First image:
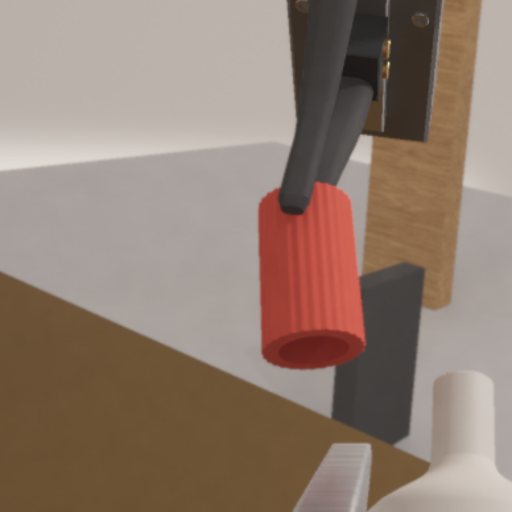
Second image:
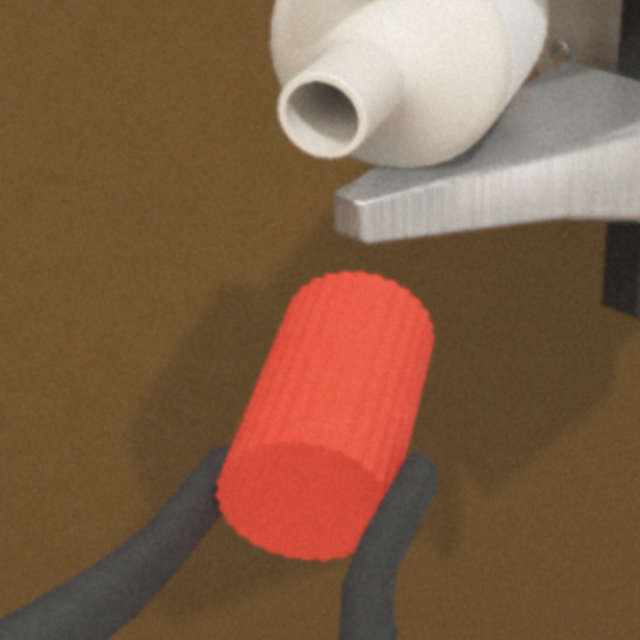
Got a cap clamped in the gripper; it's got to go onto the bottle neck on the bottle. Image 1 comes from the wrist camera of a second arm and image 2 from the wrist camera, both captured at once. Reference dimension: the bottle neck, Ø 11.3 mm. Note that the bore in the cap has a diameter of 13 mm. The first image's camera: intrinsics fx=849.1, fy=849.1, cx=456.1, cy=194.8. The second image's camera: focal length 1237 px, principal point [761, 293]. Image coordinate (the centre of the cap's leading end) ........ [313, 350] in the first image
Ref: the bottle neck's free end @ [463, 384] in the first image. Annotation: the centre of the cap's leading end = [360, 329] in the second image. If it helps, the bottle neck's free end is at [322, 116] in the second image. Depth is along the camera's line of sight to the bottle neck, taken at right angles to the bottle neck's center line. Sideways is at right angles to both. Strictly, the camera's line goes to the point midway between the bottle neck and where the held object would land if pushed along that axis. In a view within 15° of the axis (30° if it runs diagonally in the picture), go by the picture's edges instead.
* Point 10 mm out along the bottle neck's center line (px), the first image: [463, 337]
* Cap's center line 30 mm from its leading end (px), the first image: [305, 213]
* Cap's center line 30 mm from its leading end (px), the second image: [307, 493]
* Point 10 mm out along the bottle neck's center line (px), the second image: [292, 143]
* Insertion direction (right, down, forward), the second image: [0.04, -0.45, 0.89]
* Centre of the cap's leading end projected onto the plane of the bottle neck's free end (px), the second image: [370, 316]
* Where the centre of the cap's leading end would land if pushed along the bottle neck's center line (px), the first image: [311, 369]
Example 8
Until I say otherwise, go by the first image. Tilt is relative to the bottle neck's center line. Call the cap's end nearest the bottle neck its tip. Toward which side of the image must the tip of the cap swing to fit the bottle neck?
Left
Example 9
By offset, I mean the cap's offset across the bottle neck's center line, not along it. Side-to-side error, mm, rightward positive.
-28.2 mm
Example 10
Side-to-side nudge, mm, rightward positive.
28.2 mm
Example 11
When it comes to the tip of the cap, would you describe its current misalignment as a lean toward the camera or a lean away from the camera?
Away
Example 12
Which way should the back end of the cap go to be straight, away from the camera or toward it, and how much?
Away from the camera, 5.9 degrees.
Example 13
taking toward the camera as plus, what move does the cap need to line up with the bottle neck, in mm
-2.7 mm
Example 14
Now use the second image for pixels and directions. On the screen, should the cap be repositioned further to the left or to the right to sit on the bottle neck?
It should be repositioned further to the left.
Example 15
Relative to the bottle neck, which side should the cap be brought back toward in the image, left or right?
Left
